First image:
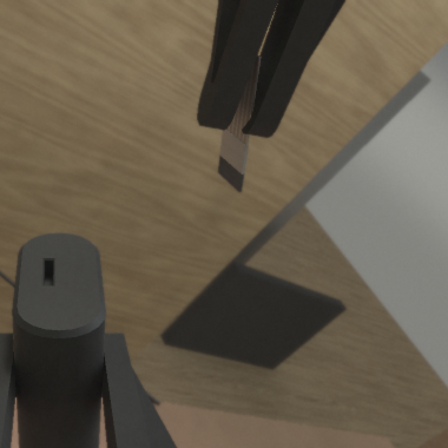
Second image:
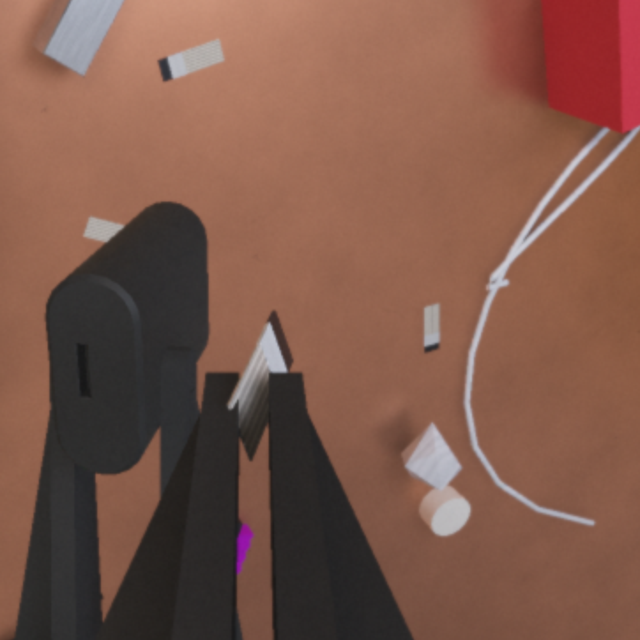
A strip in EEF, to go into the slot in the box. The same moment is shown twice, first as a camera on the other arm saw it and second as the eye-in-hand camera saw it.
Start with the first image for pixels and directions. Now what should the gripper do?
Tilt the strip's tail end 2° to the right and 7° further from the camera, pivoting on its tip. Twist it 18° clockwise, as seen from its tail end. Shift the strip 34 mm to the left and 19 mm nearer to the camera. Then push it straight in.
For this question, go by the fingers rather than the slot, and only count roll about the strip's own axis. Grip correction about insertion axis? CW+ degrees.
+19°
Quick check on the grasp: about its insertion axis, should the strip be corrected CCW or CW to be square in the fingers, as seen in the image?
CW
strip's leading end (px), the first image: (229, 182)
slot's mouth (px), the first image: (48, 271)
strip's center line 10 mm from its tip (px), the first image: (235, 135)
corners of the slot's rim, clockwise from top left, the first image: (44, 258), (53, 258), (53, 284), (43, 284)
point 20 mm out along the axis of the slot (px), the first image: (47, 173)
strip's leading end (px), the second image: (282, 335)
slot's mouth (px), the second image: (83, 371)
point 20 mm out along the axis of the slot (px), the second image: (39, 423)
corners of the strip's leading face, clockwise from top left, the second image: (272, 310), (275, 309), (293, 360), (289, 361)
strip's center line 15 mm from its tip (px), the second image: (259, 388)
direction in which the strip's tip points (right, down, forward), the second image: [0.24, -0.49, 0.84]
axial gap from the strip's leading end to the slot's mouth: 12 mm
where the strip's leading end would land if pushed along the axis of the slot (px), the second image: (294, 307)
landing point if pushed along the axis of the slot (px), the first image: (220, 237)
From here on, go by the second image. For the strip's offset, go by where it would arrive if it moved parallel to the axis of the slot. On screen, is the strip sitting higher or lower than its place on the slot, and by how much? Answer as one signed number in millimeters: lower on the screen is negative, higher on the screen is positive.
+14 mm
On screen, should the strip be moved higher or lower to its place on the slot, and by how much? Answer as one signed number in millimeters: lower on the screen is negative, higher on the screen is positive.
-14 mm
